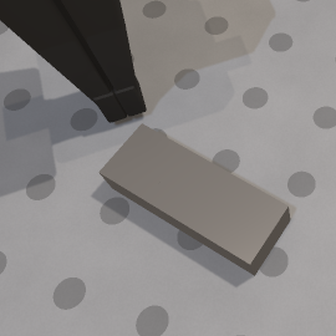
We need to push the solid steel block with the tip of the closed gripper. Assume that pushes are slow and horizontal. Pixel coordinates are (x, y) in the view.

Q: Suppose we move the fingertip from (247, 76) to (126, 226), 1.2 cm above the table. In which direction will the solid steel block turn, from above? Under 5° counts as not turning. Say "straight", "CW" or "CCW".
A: CCW
